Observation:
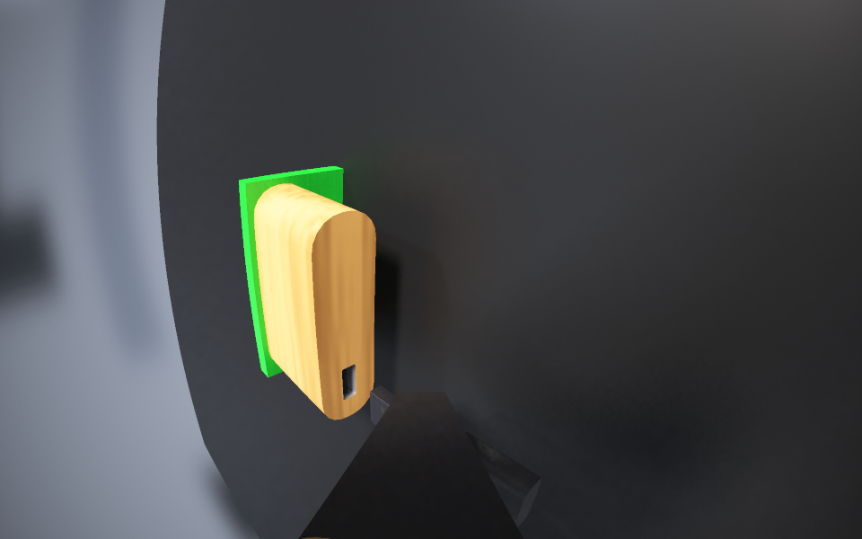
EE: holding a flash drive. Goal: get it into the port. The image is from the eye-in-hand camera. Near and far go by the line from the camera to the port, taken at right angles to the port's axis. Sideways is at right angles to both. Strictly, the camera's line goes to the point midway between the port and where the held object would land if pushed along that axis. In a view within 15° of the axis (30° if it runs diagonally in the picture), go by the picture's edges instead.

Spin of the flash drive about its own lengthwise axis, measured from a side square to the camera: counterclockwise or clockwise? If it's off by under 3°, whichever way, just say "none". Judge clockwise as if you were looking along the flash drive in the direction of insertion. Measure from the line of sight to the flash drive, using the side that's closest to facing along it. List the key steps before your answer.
Across its leading end, its midline runs from [369, 406] to [381, 400]
Square to the camera, that would run from [371, 409] to [380, 397]
So it's rolled about 35° clockwise
=> Clockwise
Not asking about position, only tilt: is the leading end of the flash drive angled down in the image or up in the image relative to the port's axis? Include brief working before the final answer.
Leading end at [375, 403]
50 mm back along its center line: [518, 500]
If it were straight, that would be at [513, 508]
The difference has a component of 8.4 px up in the image
At about 4.18 px/mm, that's 8.4 / 4.18 = 2.0 mm
Its tail end leans asin(2.0 / 50) = 2° that way, so its leading end points down in the image
=> Down
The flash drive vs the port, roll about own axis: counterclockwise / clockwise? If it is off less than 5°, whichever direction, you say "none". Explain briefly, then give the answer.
Across its leading end, its midline runs from [369, 406] to [381, 400]
Matched to the port, that would run from [369, 406] to [381, 400]
So it's rolled about 0°
=> none
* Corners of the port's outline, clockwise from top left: [341, 370], [355, 363], [356, 394], [343, 400]
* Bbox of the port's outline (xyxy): [341, 363, 356, 400]
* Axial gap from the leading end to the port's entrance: 12.9 mm
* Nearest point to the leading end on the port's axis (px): [375, 405]
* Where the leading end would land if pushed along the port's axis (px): [349, 380]
